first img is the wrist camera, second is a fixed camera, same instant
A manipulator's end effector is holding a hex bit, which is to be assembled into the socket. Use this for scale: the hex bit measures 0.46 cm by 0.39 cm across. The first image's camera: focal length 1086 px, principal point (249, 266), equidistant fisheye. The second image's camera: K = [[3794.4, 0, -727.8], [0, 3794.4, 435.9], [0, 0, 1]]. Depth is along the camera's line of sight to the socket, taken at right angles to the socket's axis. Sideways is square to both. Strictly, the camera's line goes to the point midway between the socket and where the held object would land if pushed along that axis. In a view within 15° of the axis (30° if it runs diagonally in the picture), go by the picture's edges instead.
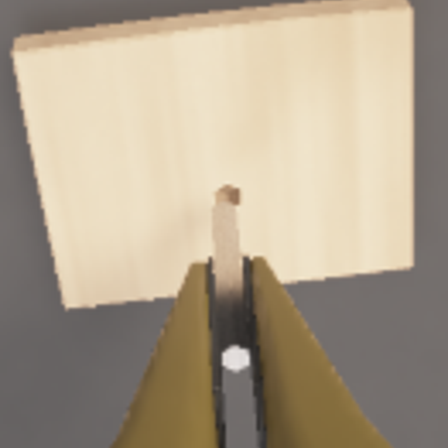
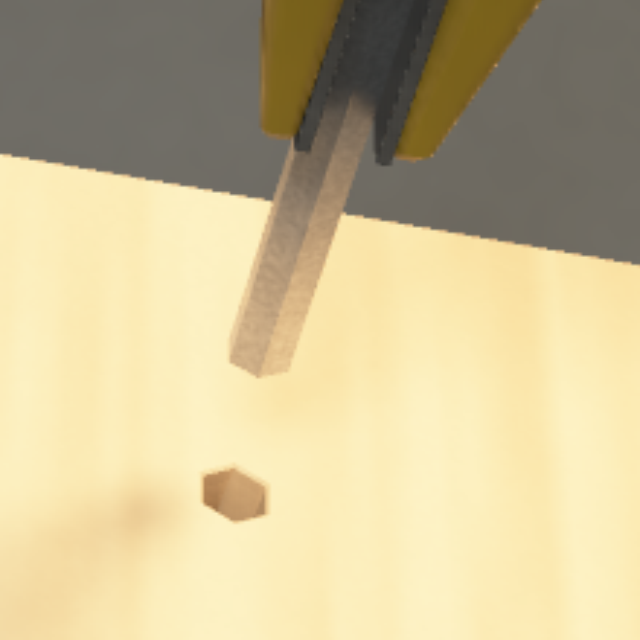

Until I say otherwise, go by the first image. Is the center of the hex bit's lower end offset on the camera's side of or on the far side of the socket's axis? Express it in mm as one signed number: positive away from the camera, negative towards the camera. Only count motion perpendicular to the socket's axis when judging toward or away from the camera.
-3.3
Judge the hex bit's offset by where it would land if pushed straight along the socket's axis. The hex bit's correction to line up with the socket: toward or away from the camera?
Away
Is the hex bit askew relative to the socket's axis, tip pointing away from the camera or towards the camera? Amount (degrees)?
away, 3°
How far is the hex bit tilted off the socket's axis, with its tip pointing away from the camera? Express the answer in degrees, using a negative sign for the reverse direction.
3
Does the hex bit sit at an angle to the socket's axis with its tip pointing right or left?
right
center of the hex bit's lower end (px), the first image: (224, 212)
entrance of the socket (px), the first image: (228, 198)
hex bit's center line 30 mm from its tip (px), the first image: (232, 319)
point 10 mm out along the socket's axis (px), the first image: (232, 230)
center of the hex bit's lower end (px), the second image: (257, 358)
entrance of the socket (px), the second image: (235, 493)
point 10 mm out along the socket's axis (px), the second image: (275, 392)
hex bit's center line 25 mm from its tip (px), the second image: (354, 64)
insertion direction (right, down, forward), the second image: [-0.08, 0.67, 0.74]
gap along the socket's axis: 9.7 mm
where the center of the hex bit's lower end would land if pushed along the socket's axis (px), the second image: (218, 455)
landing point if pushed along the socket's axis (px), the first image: (219, 182)
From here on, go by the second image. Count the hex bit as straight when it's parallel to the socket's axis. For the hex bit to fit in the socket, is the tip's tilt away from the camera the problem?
No
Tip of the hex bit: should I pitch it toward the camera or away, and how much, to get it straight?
Away, 3°
